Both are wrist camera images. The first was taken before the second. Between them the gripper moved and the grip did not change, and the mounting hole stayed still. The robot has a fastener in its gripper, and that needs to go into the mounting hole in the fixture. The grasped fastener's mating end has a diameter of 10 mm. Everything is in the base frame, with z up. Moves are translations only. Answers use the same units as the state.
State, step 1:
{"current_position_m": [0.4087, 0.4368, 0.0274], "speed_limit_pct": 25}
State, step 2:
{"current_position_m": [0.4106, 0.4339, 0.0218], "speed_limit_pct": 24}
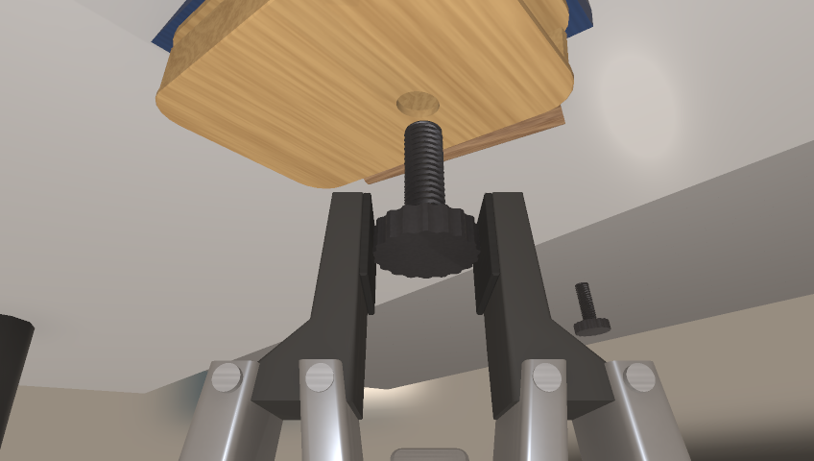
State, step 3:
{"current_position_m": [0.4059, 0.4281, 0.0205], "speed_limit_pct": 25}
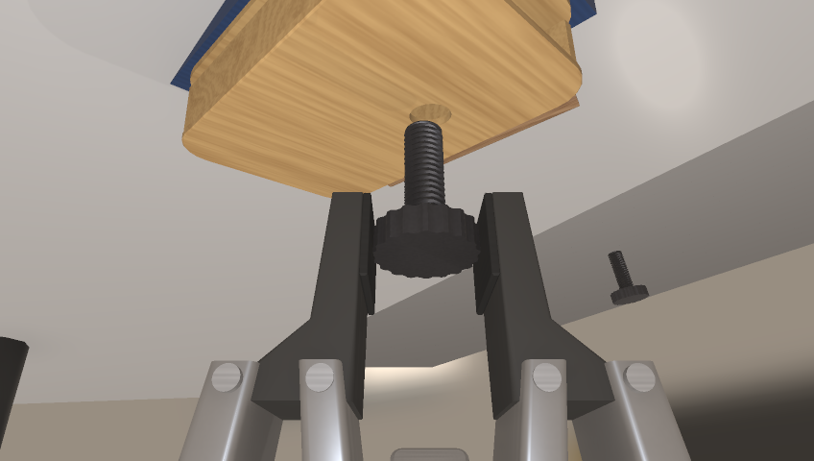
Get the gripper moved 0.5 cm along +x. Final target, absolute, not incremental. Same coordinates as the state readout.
[0.4109, 0.4281, 0.0205]
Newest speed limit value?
25%
